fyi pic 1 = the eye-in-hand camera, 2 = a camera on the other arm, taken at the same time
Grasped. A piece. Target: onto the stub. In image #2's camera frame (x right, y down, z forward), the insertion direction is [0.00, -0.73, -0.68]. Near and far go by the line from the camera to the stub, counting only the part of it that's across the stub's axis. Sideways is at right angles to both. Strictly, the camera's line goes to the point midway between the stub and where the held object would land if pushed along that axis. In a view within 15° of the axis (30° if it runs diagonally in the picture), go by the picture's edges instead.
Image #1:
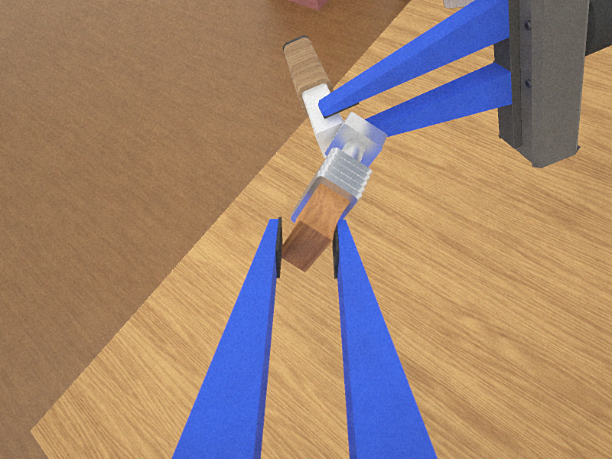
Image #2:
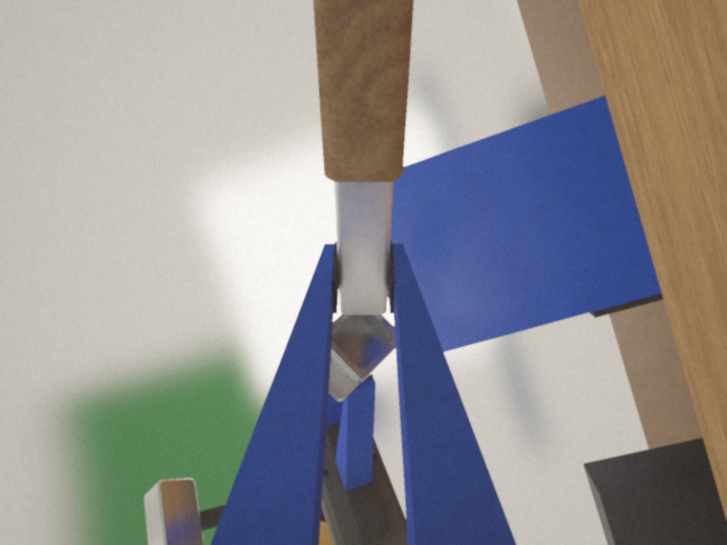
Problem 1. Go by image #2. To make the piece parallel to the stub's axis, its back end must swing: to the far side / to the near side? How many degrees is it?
28.4° to the near side

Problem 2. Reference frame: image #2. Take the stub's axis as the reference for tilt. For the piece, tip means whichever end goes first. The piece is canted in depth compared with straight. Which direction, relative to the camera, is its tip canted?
Toward the camera

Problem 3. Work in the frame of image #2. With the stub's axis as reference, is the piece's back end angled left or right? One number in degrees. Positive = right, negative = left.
-5.2

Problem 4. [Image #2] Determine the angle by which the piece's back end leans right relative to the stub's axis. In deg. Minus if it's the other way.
-5.2

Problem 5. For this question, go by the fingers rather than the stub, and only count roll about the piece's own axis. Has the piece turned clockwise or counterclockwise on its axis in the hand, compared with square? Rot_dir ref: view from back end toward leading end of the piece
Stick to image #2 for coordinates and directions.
clockwise

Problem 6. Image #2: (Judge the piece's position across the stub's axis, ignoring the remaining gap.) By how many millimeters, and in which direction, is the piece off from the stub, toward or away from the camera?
13 mm toward the camera

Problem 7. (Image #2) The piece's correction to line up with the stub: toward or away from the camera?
Away
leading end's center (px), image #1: [359, 138]
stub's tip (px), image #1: [334, 141]
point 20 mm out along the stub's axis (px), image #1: [341, 159]
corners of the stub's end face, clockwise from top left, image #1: [314, 134], [344, 122], [353, 148], [324, 159]
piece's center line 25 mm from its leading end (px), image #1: [346, 163]
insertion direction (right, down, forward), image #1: [-0.14, -0.64, 0.76]
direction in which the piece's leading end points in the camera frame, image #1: [0.35, -0.66, 0.66]
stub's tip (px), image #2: [363, 297]
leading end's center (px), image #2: [362, 336]
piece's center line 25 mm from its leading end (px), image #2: [357, 348]
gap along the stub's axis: 8 mm
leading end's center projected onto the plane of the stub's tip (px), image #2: [362, 322]
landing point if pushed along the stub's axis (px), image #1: [355, 131]

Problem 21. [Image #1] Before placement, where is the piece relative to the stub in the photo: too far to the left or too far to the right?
It's too far to the right.

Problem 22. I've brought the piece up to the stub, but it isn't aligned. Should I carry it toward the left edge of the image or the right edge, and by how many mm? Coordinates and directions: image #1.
The left edge, 13 mm
